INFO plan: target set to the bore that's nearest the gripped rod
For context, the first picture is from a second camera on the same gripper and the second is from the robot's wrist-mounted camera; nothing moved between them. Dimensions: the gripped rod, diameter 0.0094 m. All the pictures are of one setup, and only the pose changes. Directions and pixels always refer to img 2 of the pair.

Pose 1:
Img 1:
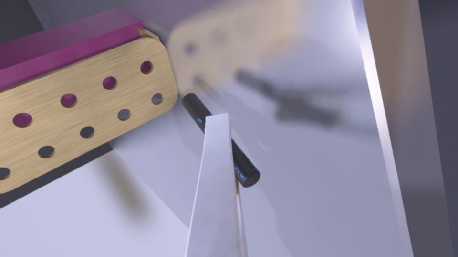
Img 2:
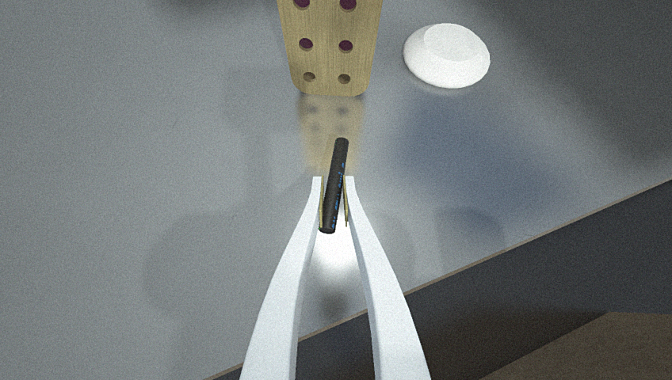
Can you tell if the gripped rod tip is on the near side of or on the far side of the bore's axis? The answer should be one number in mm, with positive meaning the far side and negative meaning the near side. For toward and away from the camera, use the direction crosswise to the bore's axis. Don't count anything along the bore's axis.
0
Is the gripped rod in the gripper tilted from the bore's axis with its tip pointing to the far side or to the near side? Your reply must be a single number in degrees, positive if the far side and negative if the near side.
+8
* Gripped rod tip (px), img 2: [342, 141]

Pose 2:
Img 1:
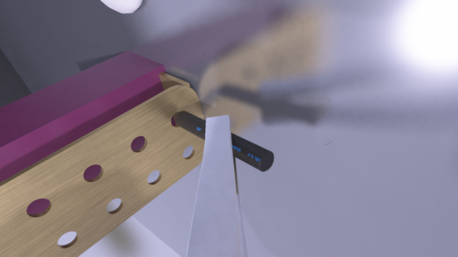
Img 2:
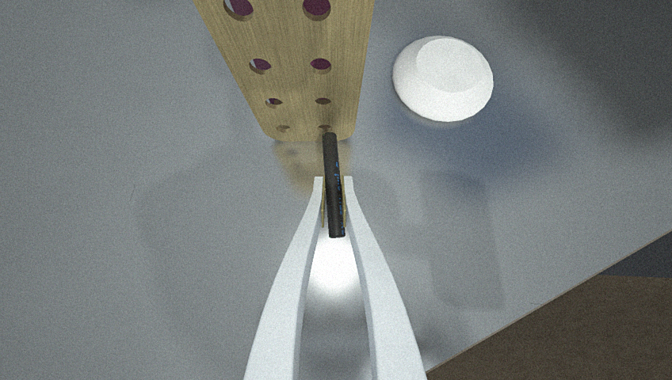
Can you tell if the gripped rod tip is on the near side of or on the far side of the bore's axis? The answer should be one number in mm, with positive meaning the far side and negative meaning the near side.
0
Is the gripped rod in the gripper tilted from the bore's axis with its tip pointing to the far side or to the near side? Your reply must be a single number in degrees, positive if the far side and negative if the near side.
+1
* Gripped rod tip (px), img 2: [329, 135]

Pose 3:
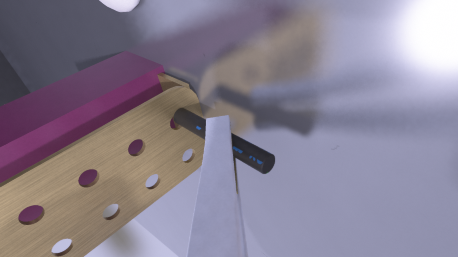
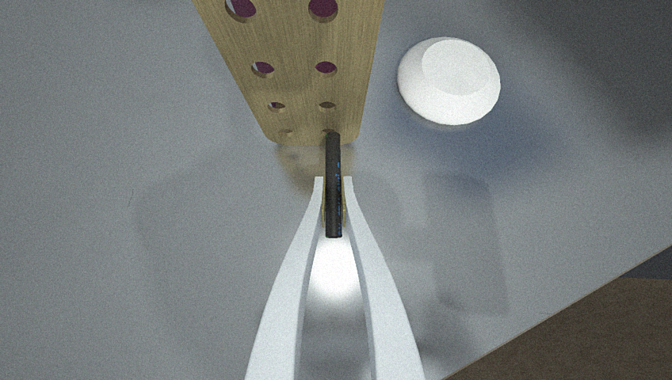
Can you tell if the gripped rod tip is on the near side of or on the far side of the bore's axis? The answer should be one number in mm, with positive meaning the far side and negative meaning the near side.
+3
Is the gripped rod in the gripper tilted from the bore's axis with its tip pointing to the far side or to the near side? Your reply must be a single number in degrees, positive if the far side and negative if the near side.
0
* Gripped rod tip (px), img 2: [332, 135]

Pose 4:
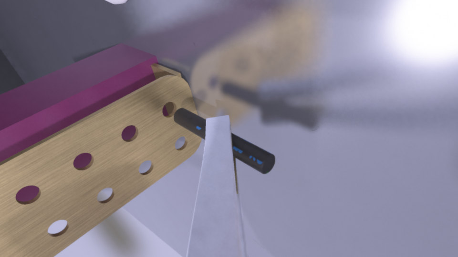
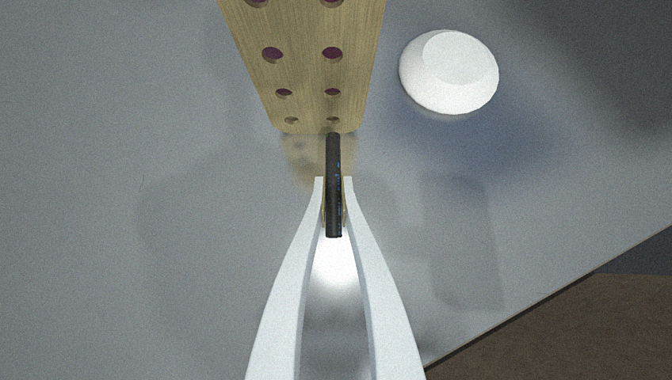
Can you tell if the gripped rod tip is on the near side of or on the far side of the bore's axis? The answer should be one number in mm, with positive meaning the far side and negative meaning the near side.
0
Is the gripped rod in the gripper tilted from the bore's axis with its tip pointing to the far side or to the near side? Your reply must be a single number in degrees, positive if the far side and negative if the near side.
0
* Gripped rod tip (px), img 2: [332, 135]
